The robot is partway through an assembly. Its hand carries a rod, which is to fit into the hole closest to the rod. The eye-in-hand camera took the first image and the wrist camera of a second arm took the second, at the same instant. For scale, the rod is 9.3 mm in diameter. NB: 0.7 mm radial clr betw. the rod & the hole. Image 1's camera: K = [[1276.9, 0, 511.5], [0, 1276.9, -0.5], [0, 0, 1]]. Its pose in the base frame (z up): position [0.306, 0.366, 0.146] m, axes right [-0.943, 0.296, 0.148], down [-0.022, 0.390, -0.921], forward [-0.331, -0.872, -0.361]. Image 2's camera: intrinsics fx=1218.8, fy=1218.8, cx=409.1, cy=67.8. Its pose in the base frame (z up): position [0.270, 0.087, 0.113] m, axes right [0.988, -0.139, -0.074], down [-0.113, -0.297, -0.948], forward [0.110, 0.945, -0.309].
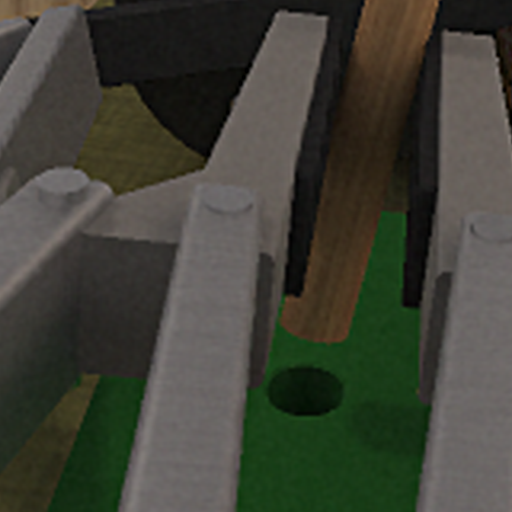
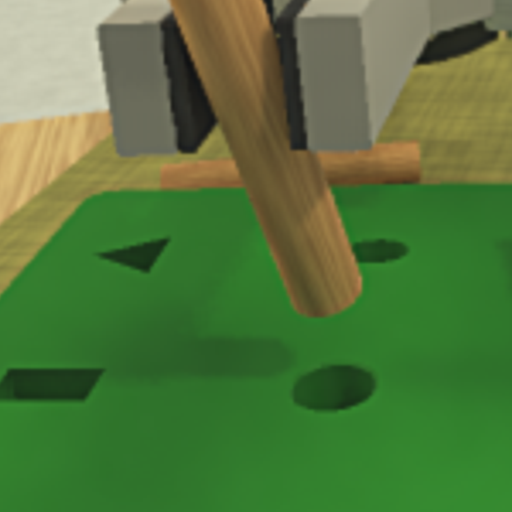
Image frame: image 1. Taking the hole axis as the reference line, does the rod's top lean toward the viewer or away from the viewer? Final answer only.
away

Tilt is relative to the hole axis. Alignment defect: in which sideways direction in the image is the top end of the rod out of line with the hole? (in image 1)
Right

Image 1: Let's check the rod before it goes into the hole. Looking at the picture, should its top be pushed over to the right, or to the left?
Left

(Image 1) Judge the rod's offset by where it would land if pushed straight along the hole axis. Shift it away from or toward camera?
Away
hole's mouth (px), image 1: [306, 388]
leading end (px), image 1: [313, 327]
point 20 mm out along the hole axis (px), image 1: [319, 267]
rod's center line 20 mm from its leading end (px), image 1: [351, 186]
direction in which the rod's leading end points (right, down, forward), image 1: [-0.27, 0.96, 0.09]
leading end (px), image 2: [326, 290]
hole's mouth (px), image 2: [333, 384]
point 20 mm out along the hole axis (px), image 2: [318, 242]
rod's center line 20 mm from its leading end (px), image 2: [280, 168]
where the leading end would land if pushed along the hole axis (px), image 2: [335, 373]
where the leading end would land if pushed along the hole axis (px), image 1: [305, 400]

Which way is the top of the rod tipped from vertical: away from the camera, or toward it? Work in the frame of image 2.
toward

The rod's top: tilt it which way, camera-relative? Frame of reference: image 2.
Away from the camera.
